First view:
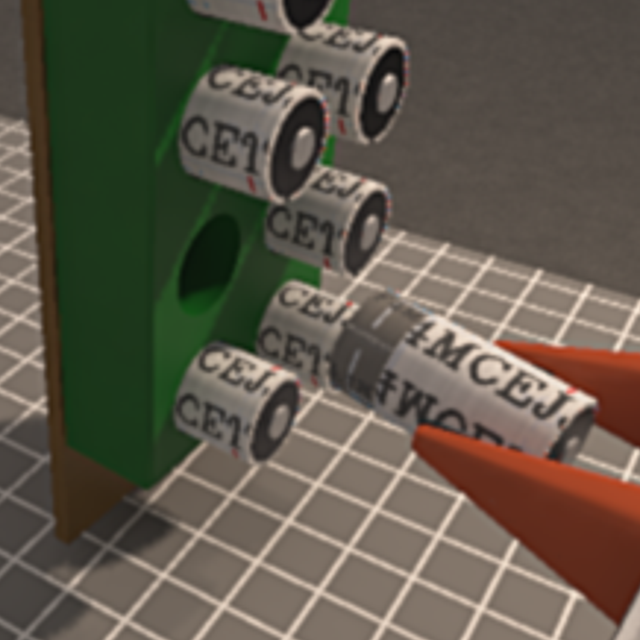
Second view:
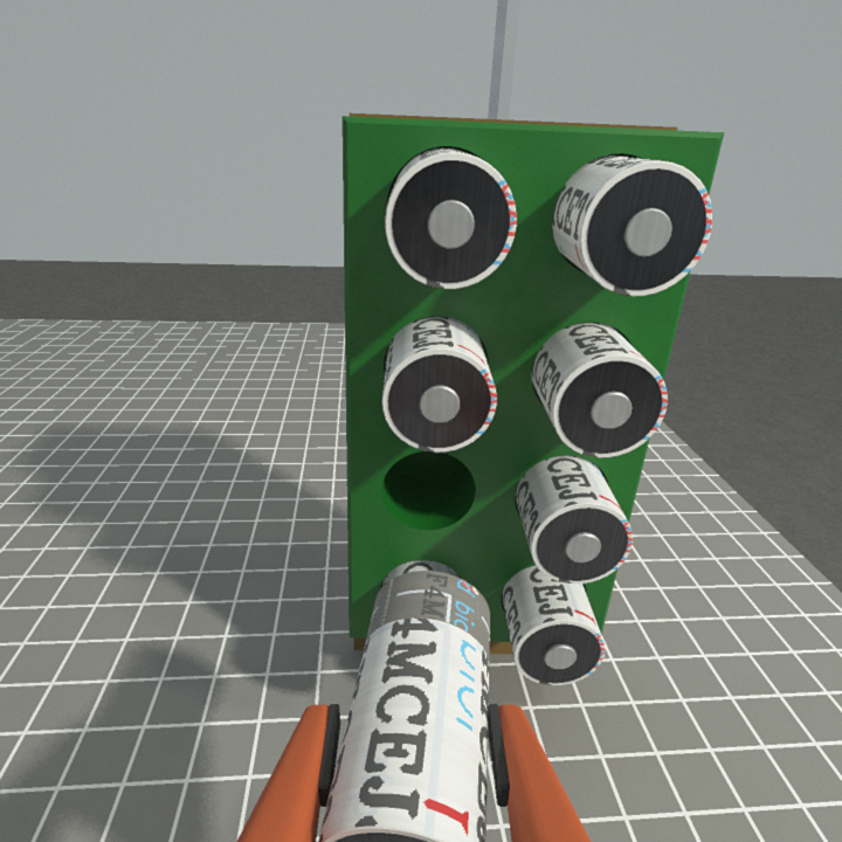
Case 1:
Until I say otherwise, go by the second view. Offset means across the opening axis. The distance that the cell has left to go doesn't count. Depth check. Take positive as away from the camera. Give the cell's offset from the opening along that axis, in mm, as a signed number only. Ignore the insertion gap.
+3.3
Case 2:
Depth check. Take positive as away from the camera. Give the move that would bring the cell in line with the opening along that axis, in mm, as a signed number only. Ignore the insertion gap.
-3.3
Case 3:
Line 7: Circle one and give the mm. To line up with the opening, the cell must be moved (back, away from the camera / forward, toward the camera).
Forward, toward the camera, 3.3 mm
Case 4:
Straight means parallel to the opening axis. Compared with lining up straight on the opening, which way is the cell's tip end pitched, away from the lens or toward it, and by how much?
Toward the lens, 4°
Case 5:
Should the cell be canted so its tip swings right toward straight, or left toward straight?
Left
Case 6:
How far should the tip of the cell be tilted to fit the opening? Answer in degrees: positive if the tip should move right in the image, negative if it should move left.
-8°
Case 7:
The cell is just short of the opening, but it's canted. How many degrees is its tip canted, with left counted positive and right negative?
-8°
